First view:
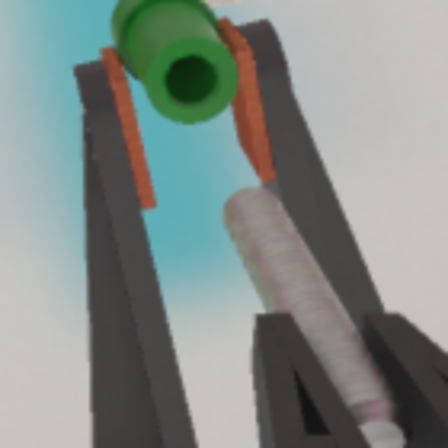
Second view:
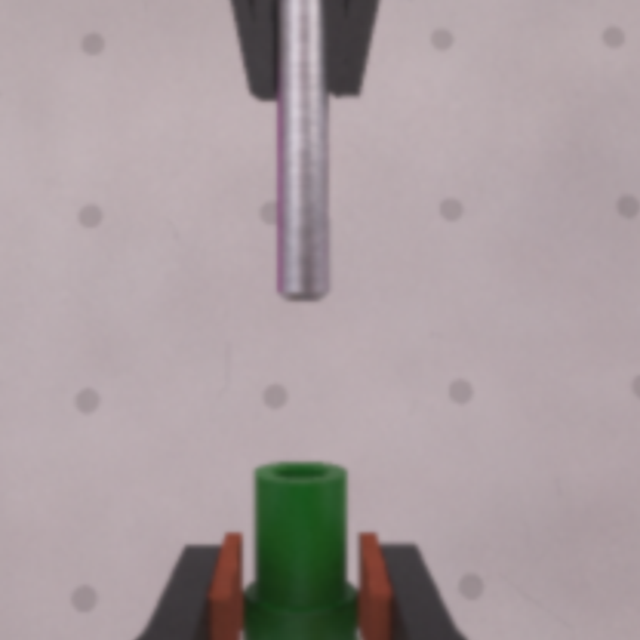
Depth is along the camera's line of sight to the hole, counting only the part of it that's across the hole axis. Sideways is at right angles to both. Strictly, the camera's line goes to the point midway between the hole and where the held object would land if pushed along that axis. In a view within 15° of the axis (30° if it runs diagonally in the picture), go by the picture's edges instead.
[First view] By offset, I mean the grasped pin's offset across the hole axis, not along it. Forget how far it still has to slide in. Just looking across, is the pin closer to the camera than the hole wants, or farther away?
farther away
